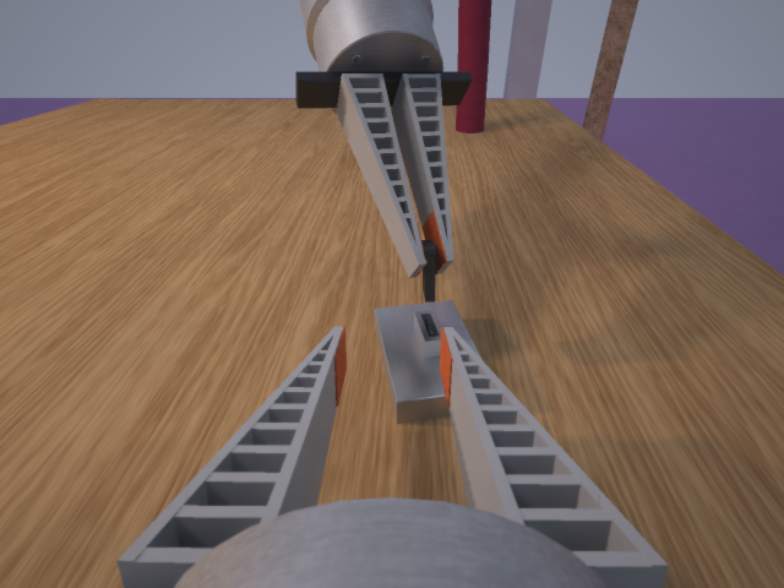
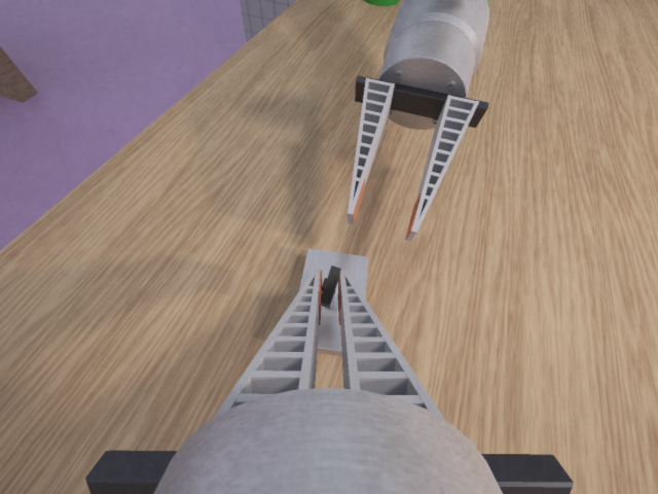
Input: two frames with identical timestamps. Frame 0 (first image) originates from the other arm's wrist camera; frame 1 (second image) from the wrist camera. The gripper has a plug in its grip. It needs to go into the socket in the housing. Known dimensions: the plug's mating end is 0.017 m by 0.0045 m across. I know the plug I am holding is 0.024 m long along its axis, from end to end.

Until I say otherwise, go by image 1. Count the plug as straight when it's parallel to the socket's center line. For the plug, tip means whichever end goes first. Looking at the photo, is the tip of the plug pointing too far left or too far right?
It's pointing too far right.
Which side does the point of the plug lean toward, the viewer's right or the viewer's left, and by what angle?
The viewer's right, 3°
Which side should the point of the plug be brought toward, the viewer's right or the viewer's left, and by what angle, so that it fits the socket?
The viewer's left, 3°
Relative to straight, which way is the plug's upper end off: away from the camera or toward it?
Its upper end is off away from the camera.
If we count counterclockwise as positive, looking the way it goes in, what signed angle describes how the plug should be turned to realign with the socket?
10°
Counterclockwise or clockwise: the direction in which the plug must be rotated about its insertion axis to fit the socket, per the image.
counterclockwise
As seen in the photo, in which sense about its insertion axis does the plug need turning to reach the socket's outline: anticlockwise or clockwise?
anticlockwise
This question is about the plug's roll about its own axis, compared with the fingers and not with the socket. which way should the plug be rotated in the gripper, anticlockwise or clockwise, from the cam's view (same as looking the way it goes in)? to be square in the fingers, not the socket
anticlockwise
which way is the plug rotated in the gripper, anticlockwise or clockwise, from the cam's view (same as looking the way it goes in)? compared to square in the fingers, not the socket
clockwise
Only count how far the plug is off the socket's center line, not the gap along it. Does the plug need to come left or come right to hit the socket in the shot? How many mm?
Right, 1.2 mm
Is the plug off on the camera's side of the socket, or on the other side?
the other side
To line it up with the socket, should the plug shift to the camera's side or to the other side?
the camera's side
